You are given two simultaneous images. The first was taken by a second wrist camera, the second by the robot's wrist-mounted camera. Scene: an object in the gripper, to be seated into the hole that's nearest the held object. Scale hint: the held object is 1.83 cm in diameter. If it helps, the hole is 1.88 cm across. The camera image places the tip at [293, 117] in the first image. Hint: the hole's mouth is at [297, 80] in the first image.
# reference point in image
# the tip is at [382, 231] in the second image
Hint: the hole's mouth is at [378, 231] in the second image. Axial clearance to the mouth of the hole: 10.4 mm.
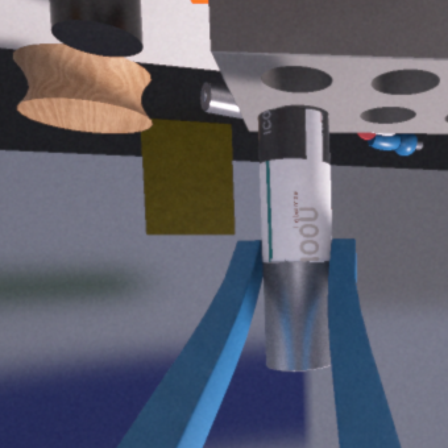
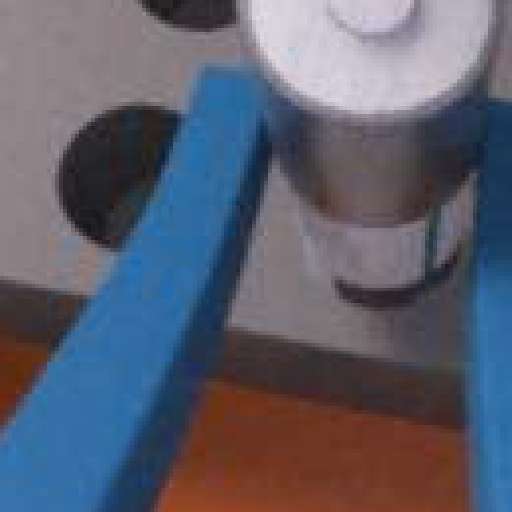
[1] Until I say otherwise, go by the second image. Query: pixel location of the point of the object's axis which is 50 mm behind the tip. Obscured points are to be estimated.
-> [375, 76]

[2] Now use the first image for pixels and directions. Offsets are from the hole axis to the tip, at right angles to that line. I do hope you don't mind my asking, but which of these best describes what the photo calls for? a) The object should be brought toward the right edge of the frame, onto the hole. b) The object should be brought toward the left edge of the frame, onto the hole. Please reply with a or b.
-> a

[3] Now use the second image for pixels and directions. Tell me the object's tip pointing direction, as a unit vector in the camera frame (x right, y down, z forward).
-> [-0.13, 0.24, 0.96]

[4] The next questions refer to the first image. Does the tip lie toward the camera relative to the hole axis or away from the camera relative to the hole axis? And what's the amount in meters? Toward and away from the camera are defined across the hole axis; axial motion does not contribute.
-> toward, 0.003 m

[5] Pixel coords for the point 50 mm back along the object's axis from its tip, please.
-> [299, 308]

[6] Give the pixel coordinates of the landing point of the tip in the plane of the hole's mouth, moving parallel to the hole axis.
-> [292, 76]

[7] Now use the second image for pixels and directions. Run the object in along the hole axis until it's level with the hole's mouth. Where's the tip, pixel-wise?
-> [383, 253]

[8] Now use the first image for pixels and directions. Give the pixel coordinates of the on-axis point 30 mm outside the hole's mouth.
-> [300, 194]

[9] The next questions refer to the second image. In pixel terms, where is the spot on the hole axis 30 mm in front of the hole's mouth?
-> [374, 157]

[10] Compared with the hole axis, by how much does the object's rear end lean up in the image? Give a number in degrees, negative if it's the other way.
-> 0

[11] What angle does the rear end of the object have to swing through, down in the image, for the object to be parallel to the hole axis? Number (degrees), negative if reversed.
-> 0
